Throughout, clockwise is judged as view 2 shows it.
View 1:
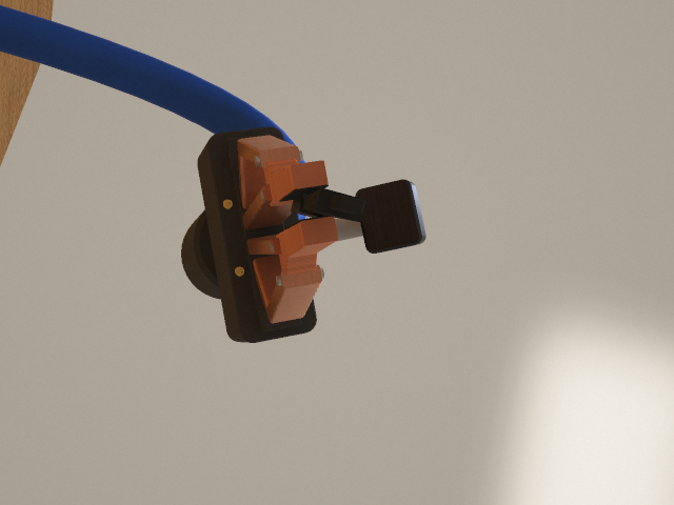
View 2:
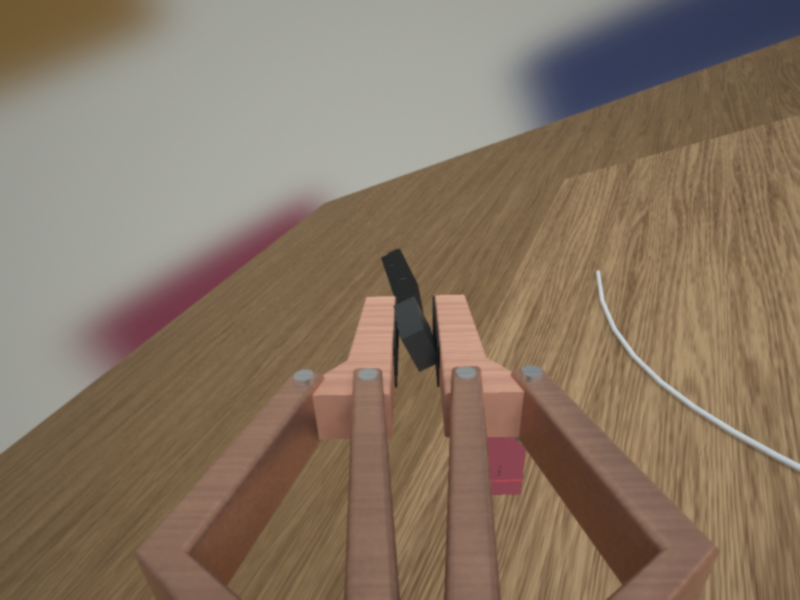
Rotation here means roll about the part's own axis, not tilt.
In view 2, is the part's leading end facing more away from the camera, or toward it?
Away

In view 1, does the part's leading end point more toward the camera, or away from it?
Toward

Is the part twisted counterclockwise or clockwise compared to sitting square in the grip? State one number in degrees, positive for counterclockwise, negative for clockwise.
23
